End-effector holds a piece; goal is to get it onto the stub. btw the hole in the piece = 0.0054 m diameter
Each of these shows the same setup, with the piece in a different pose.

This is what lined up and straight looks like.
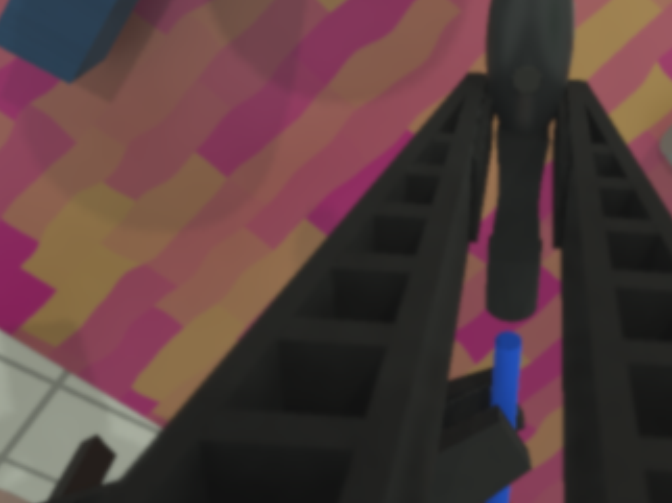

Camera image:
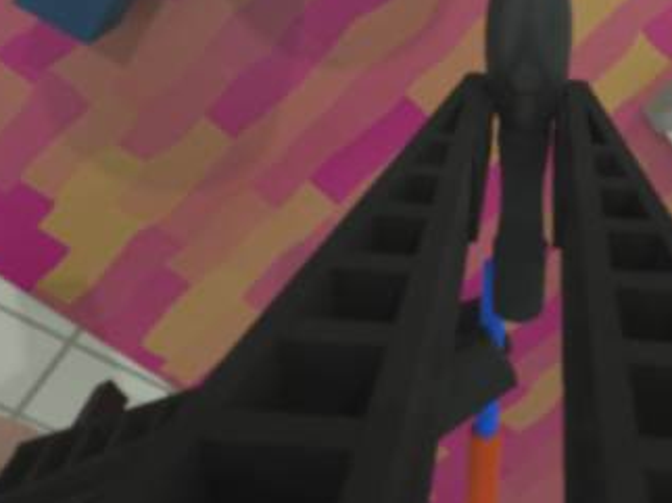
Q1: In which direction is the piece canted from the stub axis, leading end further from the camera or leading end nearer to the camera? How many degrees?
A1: 0°

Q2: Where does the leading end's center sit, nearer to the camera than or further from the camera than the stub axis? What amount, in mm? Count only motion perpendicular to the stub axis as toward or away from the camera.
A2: nearer, 16.1 mm

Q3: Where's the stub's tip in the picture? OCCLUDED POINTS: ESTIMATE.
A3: (495, 264)

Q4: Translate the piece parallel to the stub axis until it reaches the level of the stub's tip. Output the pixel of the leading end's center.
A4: (516, 319)

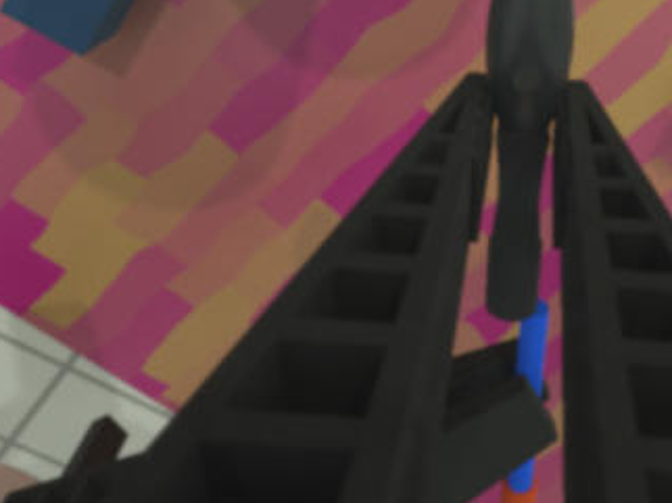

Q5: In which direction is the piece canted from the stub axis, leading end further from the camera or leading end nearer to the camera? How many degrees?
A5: 0°

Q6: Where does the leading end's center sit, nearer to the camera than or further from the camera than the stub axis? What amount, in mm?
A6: nearer, 0.2 mm

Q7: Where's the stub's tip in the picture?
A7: (535, 307)

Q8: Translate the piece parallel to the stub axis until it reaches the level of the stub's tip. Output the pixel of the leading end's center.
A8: (511, 306)

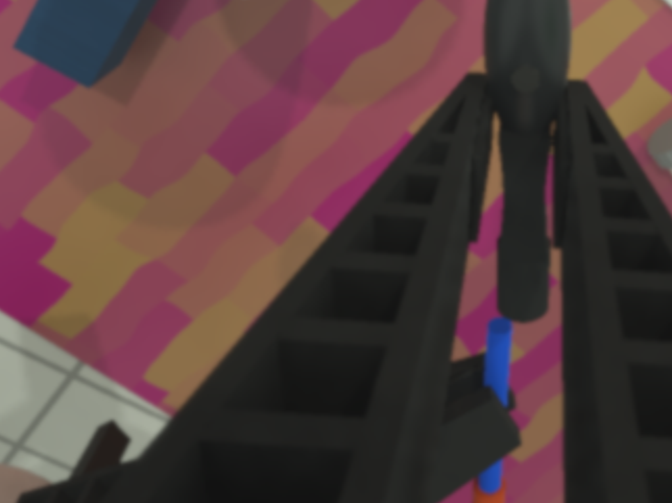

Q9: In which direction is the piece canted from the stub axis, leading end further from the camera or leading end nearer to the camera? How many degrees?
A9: 0°

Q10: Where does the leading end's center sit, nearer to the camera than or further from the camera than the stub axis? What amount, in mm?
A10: nearer, 10.4 mm

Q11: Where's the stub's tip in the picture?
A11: (499, 325)

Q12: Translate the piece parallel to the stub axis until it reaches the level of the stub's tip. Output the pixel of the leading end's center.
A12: (518, 364)

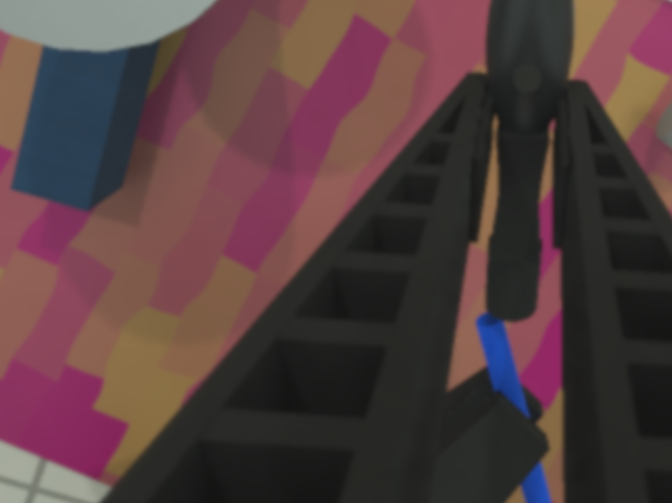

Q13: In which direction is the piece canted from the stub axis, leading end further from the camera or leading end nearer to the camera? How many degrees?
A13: further, 11°

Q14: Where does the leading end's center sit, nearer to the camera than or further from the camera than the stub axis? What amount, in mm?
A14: nearer, 1.8 mm

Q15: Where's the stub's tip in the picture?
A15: (488, 318)

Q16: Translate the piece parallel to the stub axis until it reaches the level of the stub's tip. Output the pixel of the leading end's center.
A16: (513, 316)

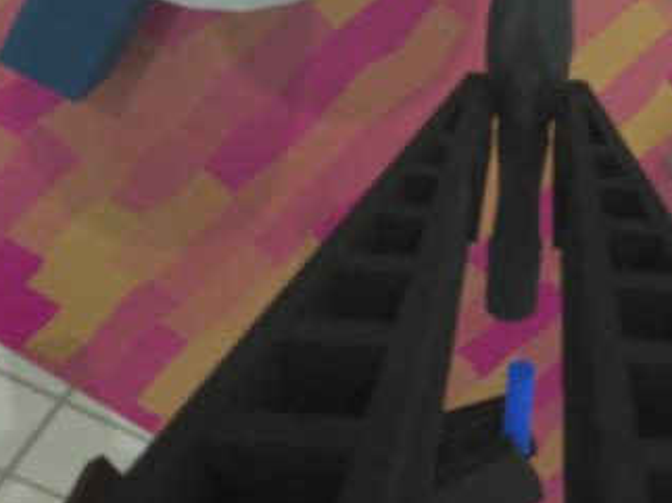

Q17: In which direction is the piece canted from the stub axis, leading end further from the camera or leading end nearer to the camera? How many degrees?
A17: 0°

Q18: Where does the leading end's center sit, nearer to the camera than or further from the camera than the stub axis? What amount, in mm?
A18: further, 3.1 mm

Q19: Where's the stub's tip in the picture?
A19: (521, 369)

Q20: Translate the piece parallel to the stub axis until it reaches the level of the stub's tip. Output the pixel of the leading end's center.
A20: (507, 356)

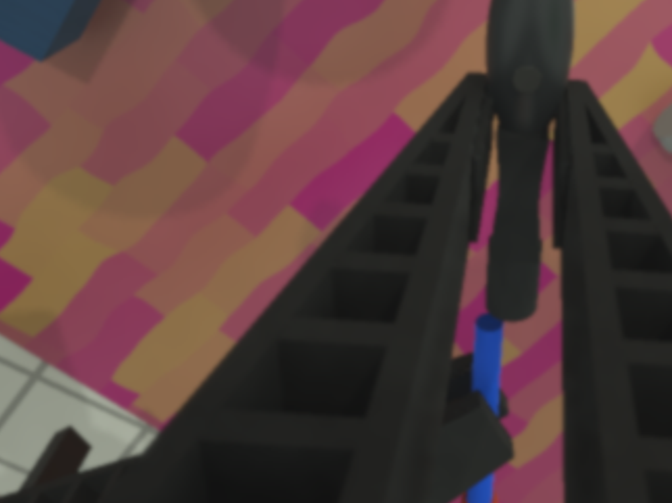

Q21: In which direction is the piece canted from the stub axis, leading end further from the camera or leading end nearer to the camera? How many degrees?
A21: 0°

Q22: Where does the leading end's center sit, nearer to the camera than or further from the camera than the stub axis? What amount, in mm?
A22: further, 3.7 mm

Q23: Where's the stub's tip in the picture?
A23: (489, 322)

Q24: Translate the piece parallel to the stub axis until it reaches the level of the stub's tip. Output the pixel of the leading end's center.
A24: (510, 309)

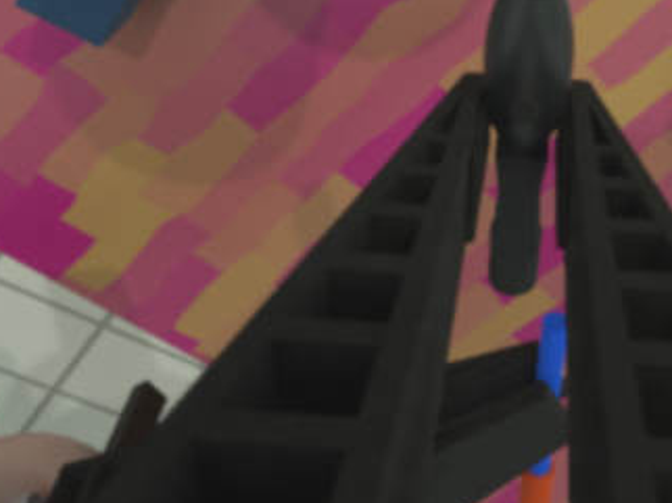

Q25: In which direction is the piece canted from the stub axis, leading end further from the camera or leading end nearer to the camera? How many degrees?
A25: further, 8°

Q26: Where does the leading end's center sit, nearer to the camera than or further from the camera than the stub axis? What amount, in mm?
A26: further, 5.7 mm

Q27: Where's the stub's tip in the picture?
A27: (555, 321)

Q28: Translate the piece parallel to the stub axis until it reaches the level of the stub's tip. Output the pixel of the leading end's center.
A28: (511, 294)
